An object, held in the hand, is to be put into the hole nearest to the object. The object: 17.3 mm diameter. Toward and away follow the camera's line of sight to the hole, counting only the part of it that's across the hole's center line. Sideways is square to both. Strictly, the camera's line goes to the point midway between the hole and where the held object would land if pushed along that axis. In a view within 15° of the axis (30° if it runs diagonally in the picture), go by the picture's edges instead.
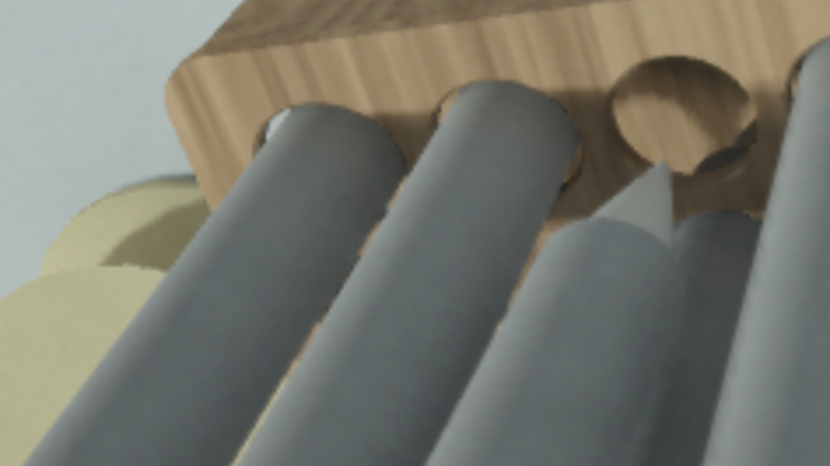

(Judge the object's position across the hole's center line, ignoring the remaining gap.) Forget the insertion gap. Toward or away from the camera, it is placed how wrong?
Too far away from the camera
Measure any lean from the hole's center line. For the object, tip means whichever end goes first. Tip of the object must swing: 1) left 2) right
1
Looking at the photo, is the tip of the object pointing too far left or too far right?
It's pointing too far right.
